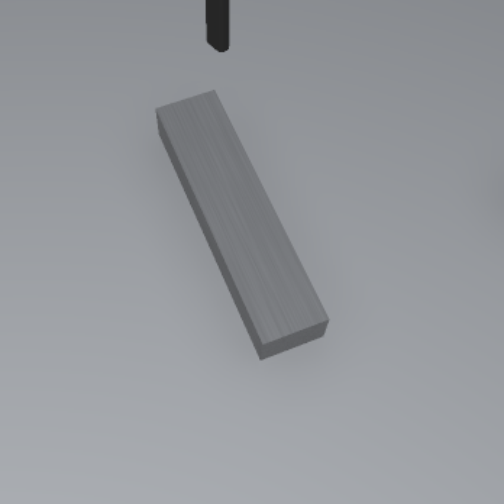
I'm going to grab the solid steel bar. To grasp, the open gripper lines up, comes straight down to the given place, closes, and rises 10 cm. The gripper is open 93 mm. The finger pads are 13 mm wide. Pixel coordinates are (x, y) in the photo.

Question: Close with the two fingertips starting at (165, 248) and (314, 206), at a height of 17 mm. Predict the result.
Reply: It slips out of the fingers as they lift.
